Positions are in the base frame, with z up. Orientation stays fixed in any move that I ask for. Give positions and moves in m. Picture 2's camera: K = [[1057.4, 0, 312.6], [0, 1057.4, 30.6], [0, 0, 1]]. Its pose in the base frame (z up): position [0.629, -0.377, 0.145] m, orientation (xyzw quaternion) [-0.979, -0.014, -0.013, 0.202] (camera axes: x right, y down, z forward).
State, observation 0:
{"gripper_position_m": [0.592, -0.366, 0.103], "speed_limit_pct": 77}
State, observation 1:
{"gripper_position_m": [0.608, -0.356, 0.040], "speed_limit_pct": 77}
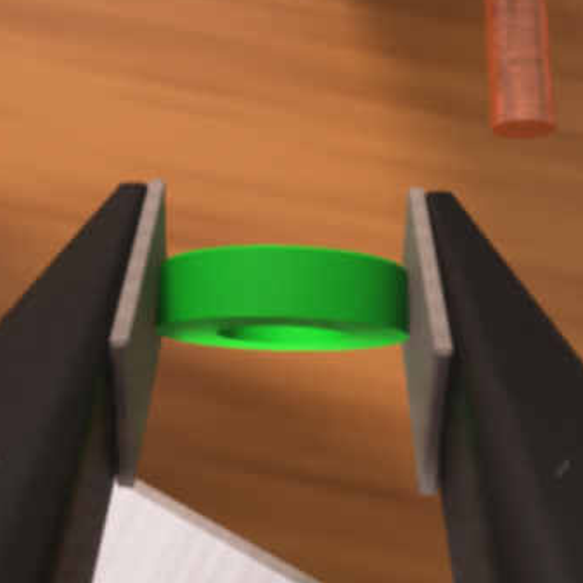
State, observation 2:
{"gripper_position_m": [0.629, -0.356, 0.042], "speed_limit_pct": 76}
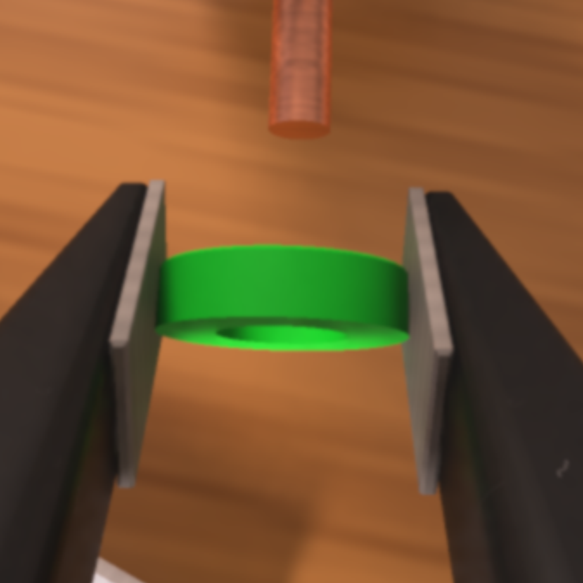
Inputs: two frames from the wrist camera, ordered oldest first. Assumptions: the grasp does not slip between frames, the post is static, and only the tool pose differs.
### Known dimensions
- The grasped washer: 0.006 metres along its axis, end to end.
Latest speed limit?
76%
